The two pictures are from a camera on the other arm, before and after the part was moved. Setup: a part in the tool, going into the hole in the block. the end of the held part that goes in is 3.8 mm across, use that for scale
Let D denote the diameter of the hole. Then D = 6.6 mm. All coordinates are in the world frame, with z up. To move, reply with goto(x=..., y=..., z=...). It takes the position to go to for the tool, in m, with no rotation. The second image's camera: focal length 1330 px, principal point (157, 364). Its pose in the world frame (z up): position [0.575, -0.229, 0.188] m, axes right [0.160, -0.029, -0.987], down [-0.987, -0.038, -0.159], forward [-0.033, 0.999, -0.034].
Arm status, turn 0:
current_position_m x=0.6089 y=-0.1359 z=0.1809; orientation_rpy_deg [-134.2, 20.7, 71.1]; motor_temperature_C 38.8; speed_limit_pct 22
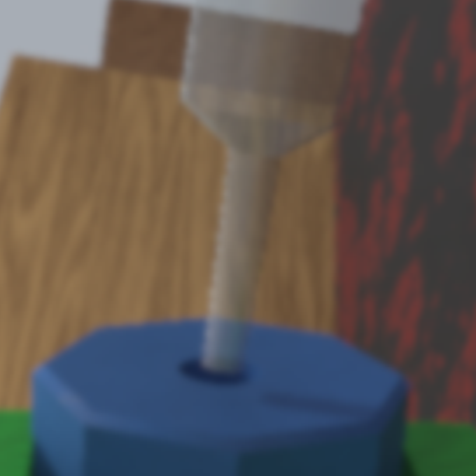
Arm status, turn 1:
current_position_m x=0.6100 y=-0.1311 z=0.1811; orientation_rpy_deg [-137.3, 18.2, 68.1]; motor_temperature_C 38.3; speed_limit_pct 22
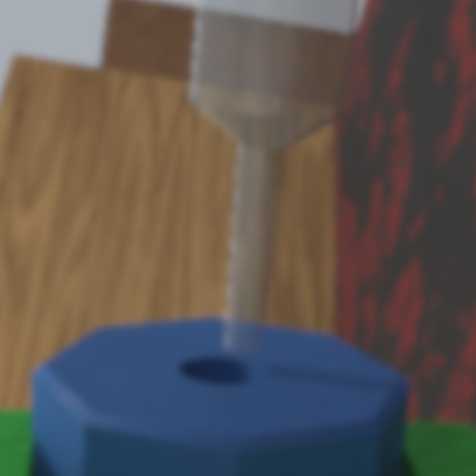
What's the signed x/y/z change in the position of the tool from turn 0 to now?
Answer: x=0.0011 y=0.0048 z=0.0002
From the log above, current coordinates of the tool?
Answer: x=0.6100 y=-0.1311 z=0.1811
